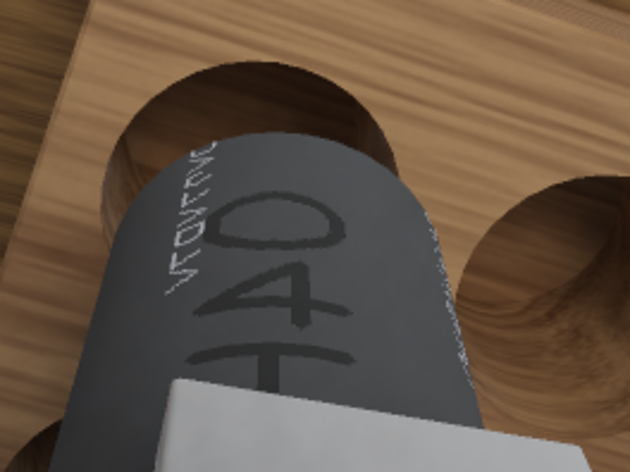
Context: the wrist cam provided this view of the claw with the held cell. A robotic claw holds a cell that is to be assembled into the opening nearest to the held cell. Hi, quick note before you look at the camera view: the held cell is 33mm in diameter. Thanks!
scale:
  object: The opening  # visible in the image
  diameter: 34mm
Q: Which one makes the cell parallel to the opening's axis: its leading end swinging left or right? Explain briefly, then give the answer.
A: Leading end at (276, 281)
10 mm back along its center line: (275, 346)
If it were straight, that would be at (284, 333)
The difference has a component of 11.0 px left
At about 11.18 px/mm, that's 11.0 / 11.18 = 1.0 mm
Its back end leans asin(1.0 / 10) = 6° that way, so its leading end points right
Answer: Left

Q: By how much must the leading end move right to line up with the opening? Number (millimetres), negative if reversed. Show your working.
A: Leading end at (276, 281), opening at (252, 206)
Gap along the axis ≈ 16.2 mm
Pushed straight in, it lands at (266, 214)
Its miss has a component of 12.2 px right
Scale that way ≈ 8.85 px/mm
Offset = 12.2 / 8.85 = 1.4 mm
Answer: -1.4

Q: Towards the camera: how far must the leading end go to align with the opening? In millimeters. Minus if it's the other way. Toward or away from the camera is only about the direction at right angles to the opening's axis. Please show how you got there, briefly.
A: Leading end at (276, 281), opening at (252, 206)
Gap along the axis ≈ 16.2 mm
Pushed straight in, it lands at (266, 214)
Its miss has a component of 10.5 px farther from the camera
Scale that way ≈ 8.28 px/mm
Offset = 10.5 / 8.28 = 1.3 mm
Answer: 1.3

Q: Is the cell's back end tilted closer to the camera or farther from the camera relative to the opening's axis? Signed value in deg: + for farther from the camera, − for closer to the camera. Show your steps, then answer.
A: Leading end at (276, 281)
10 mm back along its center line: (275, 346)
If it were straight, that would be at (284, 333)
The difference has a component of 12.1 px farther from the camera
At about 10.2 px/mm, that's 12.1 / 10.2 = 1.2 mm
Its back end leans asin(1.2 / 10) = 7° that way, so its leading end points closer to the camera
Answer: 7
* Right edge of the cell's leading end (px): (443, 264)
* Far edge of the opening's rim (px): (271, 341)
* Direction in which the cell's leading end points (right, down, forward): [0.00, -0.31, 0.95]
